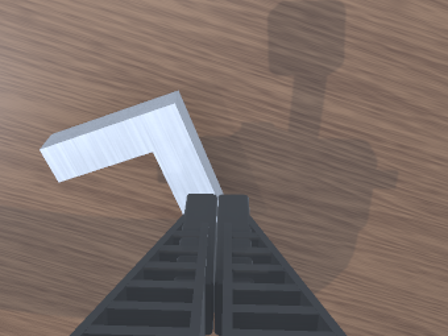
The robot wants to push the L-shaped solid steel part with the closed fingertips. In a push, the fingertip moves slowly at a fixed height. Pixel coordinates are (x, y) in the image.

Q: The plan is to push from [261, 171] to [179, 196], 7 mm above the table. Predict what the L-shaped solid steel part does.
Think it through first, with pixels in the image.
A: In the image, it goes mostly left.
The center of mass is at [155, 161].
The push's line passes below the center of mass.
Pushing left, below the center of mass, turns it clockwise.
Answer: It slides, and turns clockwise by about 30° (seen from above).
